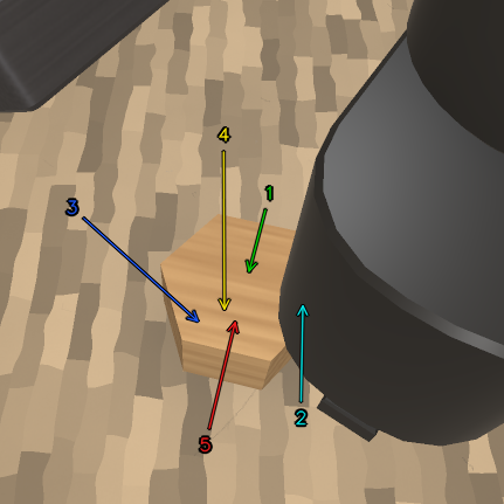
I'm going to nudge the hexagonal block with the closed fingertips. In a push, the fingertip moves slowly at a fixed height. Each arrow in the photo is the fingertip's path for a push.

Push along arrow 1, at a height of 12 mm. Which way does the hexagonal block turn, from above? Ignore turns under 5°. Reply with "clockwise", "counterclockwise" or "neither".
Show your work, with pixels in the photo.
The push goes from (265, 209) to (249, 271).
In the photo, it goes mostly down.
The center of mass is at (239, 301).
The push's line passes through the center of mass.
Pushing down, through the center of mass, slides it with almost no turn.
Answer: neither
